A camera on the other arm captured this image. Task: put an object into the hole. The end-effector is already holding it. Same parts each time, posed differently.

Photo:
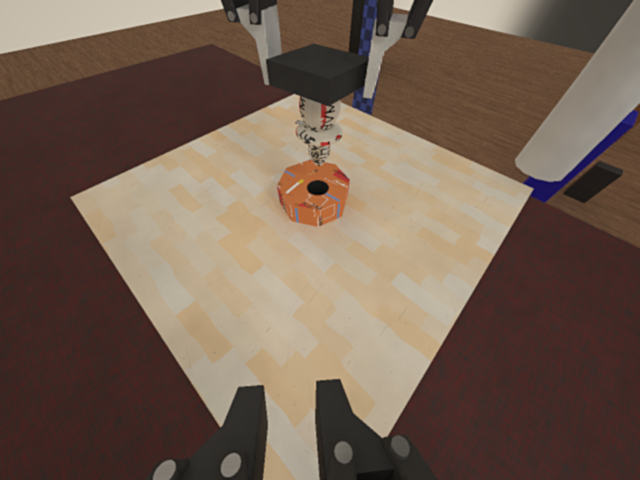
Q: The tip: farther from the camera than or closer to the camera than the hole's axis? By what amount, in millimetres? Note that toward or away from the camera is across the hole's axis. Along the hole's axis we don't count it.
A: Farther, 3 mm
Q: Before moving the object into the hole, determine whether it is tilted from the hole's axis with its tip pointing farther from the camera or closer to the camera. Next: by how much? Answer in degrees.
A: Closer, 3°
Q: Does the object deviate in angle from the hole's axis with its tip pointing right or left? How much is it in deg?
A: Left, 1°
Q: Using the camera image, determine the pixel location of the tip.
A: (318, 163)
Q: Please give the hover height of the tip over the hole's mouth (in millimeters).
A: 28 mm

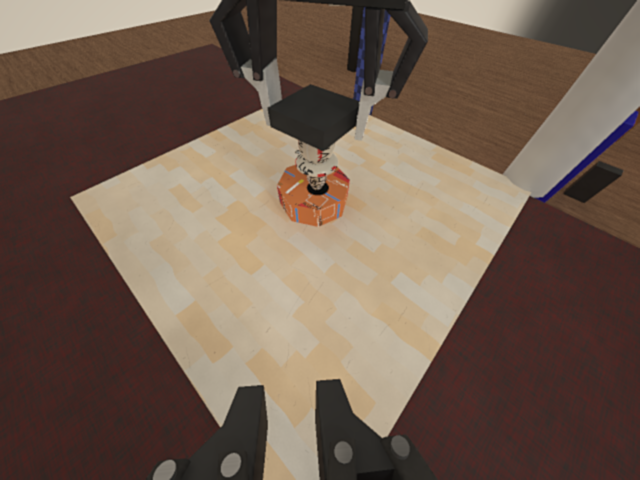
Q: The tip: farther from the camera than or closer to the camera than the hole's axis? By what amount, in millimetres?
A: 0 mm
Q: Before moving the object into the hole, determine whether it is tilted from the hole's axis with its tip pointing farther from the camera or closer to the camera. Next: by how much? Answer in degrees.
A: Closer, 1°
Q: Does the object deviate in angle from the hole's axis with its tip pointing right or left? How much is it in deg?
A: 0°
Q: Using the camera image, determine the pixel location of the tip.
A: (317, 186)
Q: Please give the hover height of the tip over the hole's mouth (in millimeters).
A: 1 mm

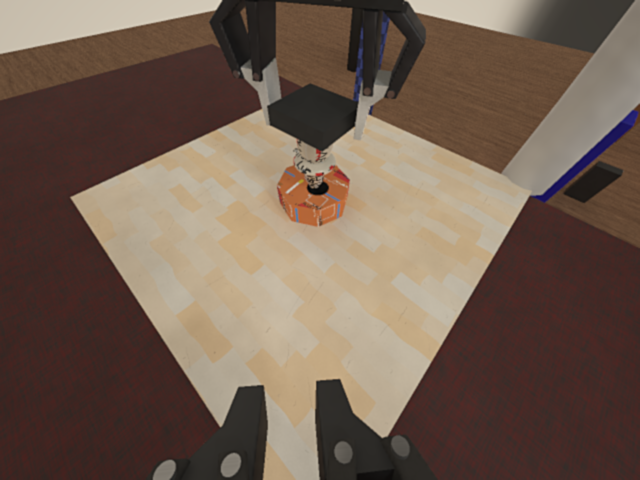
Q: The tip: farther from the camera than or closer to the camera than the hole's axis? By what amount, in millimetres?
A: Farther, 3 mm
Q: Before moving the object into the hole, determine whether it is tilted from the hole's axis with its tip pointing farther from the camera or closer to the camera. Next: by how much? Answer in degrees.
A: 0°
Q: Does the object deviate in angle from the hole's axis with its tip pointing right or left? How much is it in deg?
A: Left, 1°
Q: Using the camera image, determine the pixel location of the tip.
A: (314, 185)
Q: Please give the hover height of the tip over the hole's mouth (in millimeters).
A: 0 mm

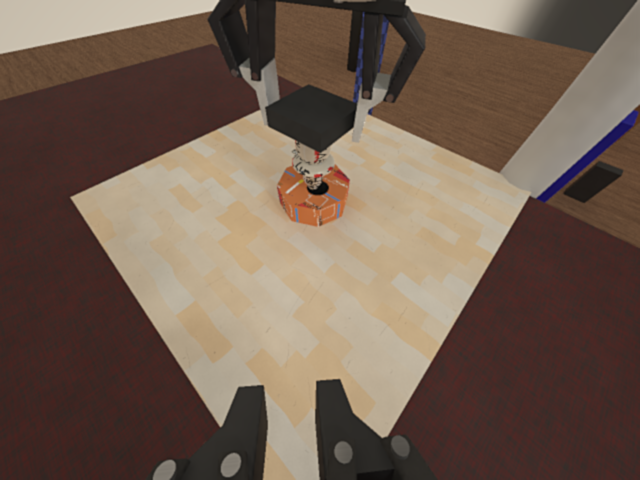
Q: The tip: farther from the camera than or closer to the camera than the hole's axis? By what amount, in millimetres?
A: Farther, 1 mm
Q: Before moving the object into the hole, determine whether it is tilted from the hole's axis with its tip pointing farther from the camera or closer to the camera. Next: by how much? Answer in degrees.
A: 0°
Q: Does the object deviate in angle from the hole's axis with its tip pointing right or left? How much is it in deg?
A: Left, 1°
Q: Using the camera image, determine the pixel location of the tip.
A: (313, 186)
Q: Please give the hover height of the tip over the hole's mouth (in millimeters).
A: 0 mm

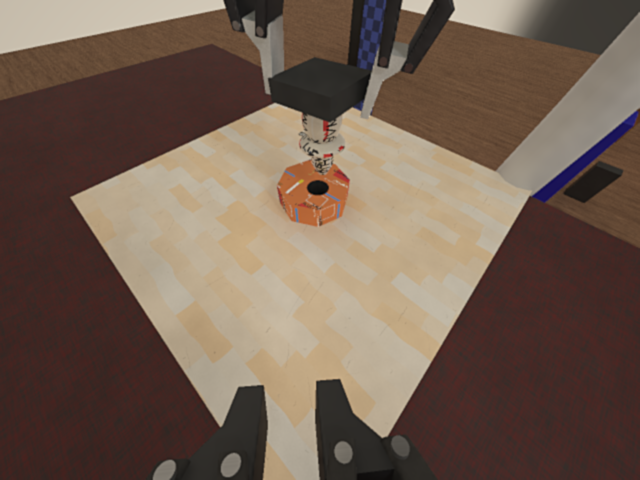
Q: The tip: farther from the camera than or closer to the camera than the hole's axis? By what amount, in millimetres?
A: Closer, 1 mm
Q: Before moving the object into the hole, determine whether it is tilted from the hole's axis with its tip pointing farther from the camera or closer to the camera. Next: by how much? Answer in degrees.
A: Closer, 2°
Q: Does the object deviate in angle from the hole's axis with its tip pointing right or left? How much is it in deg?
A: Right, 2°
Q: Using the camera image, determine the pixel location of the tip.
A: (322, 172)
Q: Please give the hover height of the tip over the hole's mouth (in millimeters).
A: 21 mm

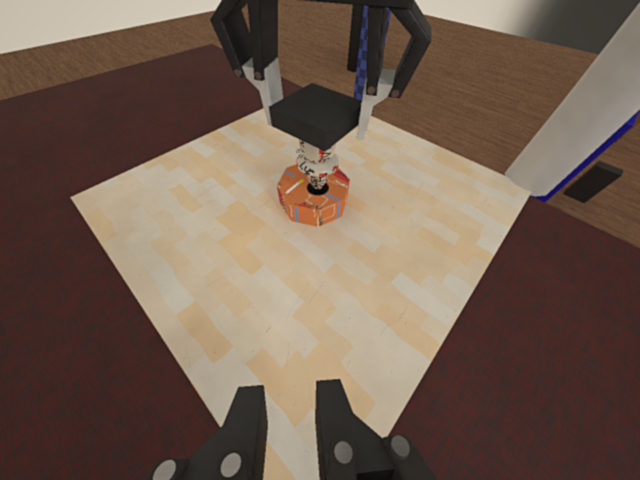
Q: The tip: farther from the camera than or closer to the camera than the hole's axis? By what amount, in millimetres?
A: 0 mm
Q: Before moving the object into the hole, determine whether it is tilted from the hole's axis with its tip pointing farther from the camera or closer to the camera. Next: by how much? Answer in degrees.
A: 0°
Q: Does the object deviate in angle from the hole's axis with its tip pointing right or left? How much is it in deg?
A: 0°
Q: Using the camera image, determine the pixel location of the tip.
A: (317, 186)
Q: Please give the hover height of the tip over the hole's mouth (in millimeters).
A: 2 mm

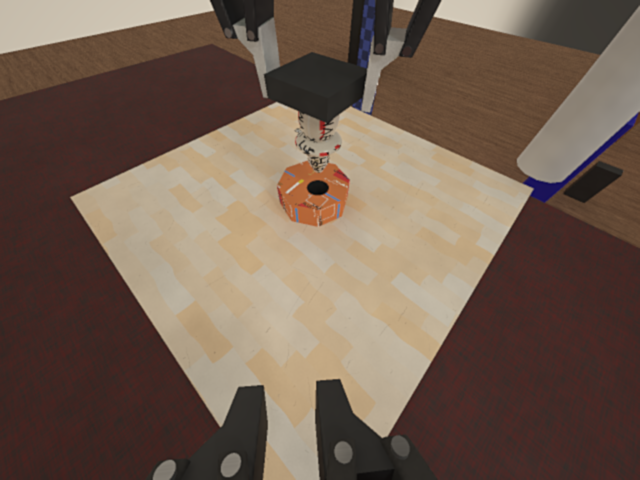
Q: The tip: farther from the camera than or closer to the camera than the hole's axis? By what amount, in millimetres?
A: 0 mm
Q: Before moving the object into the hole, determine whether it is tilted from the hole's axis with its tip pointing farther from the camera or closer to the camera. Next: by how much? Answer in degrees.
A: 0°
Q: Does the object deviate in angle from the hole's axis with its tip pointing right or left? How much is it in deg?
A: 0°
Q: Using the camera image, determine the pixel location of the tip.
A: (318, 169)
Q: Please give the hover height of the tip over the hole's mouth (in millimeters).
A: 23 mm

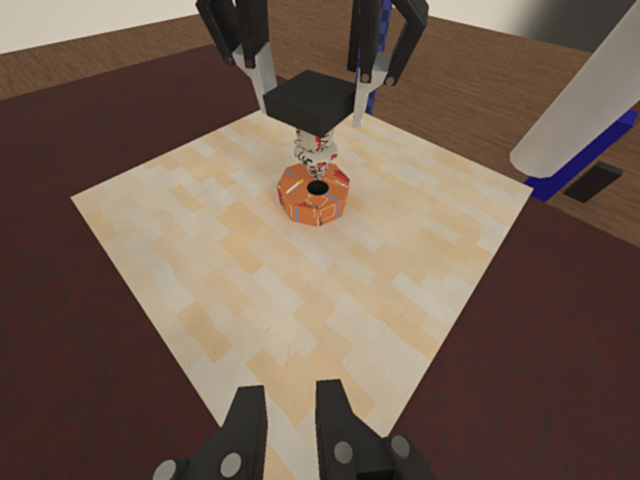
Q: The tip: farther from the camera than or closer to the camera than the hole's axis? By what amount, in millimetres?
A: Farther, 4 mm
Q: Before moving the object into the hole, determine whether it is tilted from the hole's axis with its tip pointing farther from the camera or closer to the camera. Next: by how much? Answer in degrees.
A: Farther, 1°
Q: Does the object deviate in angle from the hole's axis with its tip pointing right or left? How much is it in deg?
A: Right, 3°
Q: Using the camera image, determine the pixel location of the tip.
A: (317, 177)
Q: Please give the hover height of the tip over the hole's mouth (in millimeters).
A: 10 mm
